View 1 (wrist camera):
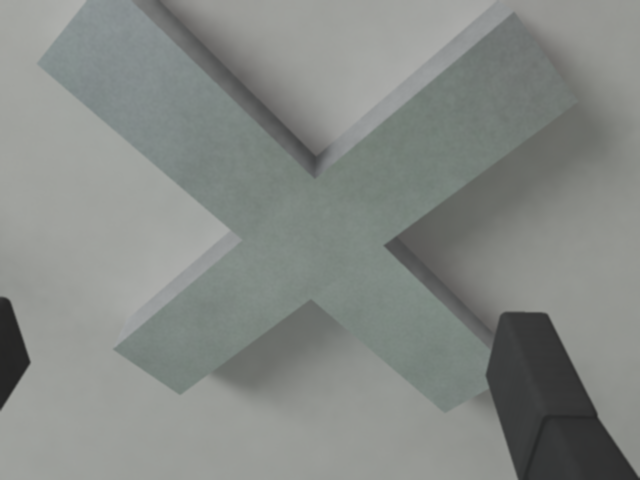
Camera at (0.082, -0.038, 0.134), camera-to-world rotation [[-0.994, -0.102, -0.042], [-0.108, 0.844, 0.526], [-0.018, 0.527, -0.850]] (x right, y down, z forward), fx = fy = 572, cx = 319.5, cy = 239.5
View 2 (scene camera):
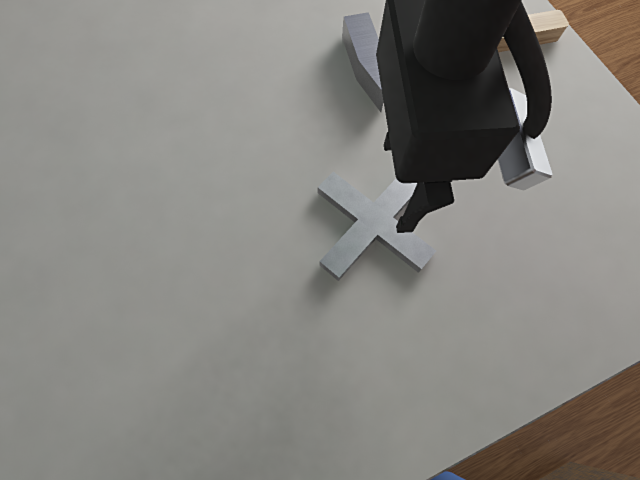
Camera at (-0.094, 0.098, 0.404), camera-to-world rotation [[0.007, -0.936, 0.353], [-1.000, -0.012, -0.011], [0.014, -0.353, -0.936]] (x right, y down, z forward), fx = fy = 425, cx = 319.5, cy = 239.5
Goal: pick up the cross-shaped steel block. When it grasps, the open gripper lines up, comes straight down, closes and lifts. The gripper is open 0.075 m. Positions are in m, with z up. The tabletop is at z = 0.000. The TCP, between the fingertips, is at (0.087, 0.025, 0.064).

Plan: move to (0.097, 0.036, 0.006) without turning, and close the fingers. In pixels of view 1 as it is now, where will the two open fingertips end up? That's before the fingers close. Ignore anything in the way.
(92, 208) and (385, 216)

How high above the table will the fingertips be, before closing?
0.006 m

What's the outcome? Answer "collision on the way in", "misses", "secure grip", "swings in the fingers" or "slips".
collision on the way in
